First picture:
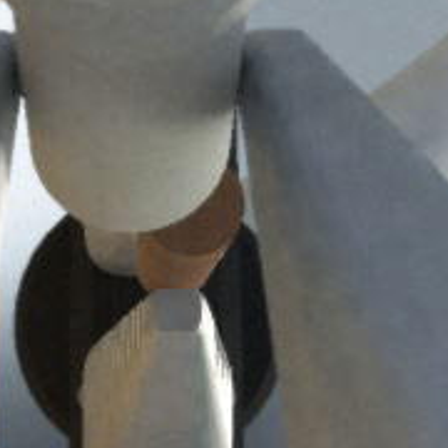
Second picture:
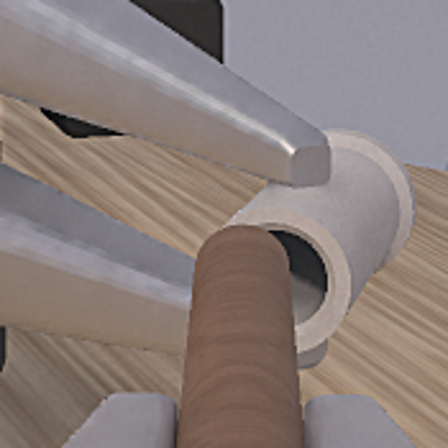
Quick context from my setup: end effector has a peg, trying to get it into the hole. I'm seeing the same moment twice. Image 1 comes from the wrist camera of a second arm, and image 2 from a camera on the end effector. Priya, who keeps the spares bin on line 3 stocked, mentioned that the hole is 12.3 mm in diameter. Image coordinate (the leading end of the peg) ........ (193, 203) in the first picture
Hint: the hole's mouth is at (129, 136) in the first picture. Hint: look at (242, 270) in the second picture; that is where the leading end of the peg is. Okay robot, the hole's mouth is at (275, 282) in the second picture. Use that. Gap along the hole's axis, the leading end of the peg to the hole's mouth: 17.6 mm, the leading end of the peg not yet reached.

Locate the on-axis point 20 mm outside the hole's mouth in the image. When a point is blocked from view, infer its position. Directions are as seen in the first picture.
(129, 214)
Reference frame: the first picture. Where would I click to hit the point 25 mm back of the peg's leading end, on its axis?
(184, 229)
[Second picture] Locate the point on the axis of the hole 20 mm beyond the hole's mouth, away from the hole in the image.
(233, 332)
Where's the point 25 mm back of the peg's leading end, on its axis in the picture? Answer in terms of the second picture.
(241, 344)
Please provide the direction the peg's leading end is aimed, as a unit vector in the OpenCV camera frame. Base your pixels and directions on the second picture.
[0.01, -0.27, 0.96]
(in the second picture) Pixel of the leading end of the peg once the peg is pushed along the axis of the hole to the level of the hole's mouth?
(278, 230)
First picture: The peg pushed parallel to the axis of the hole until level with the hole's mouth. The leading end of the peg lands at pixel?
(199, 133)
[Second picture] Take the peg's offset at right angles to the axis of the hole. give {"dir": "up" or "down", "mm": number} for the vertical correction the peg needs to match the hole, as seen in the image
{"dir": "down", "mm": 6.4}
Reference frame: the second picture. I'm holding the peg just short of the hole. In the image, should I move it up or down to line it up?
down
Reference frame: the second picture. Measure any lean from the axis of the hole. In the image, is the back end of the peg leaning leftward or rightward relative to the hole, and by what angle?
Rightward, 14°
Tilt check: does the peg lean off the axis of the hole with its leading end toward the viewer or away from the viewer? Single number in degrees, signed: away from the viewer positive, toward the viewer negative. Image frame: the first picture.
-14
